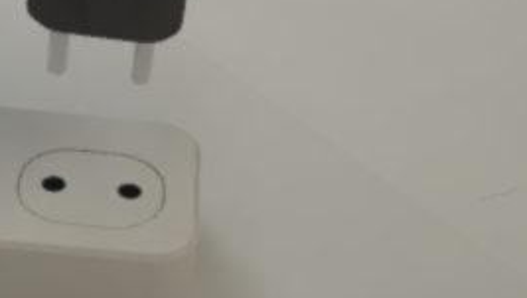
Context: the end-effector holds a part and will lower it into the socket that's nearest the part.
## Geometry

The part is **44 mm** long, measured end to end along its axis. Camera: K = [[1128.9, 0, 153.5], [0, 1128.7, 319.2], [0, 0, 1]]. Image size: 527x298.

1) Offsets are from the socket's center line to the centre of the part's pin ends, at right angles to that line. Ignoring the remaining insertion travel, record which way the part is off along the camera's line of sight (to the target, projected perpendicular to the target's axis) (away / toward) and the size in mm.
Toward, 2.3 mm

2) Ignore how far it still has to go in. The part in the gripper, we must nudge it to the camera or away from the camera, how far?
Away from the camera, 2.3 mm.
